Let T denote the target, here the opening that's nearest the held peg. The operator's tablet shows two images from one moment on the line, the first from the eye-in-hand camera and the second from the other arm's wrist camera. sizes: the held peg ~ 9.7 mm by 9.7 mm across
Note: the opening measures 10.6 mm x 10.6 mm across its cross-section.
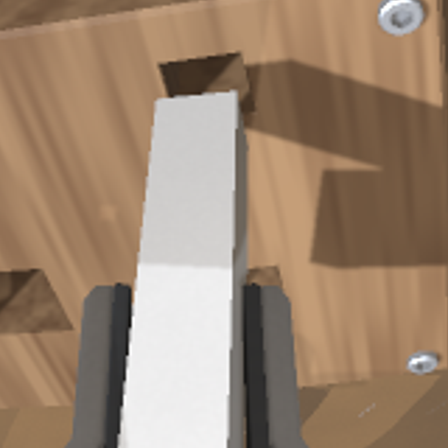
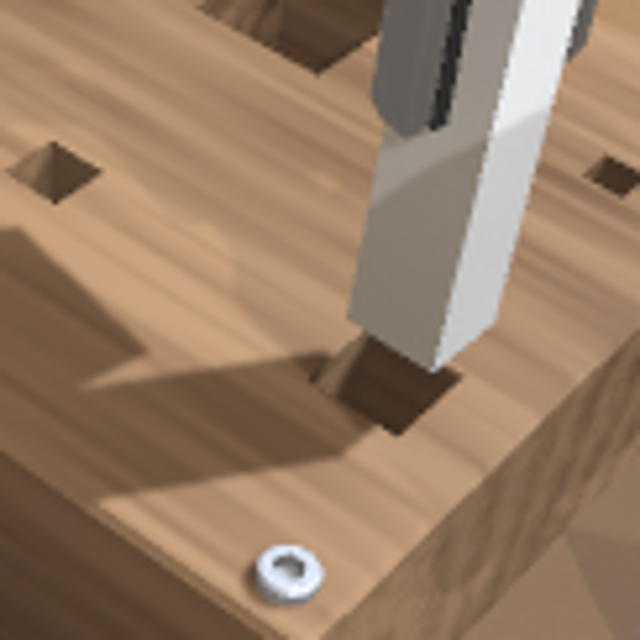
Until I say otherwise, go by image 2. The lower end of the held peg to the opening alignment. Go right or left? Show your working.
Tip at (420, 320), opening at (384, 376)
Gap along the axis ≈ 8.9 mm
Pushed straight in, it lands at (405, 389)
Its miss has a component of 23.1 px right
Scale that way ≈ 10.69 px/mm
Offset = 23.1 / 10.69 = 2.2 mm
=> Left

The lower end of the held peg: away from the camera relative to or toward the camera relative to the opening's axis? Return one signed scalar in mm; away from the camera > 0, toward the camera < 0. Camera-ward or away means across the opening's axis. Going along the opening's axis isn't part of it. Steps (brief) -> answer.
Image 2: tip at (420, 320), opening at (384, 376)
Image 1: tip at (203, 124), opening at (208, 89)
Let g be the gap along the axis, d the offset away from image 2's camera, and s the offset to the right in image 2
s ≈ 2.2 mm
In image 2 it looks 5.6 mm out along the axis: 0.72 g + 0.7 d - 0.01 s = 5.6
In image 1 it looks -0.5 mm across the axis (right is positive): -0.78 d - 0.63 s = -0.5
Solving: g = 8.9 mm, d = -1.1 mm
=> -1.1

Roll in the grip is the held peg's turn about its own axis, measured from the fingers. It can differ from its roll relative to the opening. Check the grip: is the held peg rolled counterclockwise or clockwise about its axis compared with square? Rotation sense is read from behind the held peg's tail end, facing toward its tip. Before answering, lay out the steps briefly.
Across its tip, its midline runs from (378, 294) to (463, 347)
Square in the fingers, that would run from (384, 290) to (457, 351)
So it's rolled about 11° counterclockwise
=> Counterclockwise
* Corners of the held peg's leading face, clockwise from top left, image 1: (156, 99), (236, 90), (248, 147), (172, 154)
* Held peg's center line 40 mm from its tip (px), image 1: (185, 417)
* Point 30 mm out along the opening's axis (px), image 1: (205, 274)
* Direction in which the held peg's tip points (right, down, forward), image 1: [0.05, -0.61, 0.79]
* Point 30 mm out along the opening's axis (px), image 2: (436, 125)
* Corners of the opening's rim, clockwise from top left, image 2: (305, 377), (372, 321), (462, 376), (397, 435)
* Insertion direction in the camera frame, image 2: [-0.09, 0.73, 0.67]
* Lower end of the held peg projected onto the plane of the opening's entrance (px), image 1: (204, 76)

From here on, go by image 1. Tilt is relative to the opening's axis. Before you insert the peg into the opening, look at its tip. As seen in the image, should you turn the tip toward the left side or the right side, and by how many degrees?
The left side, 2 degrees

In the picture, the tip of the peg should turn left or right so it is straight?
left
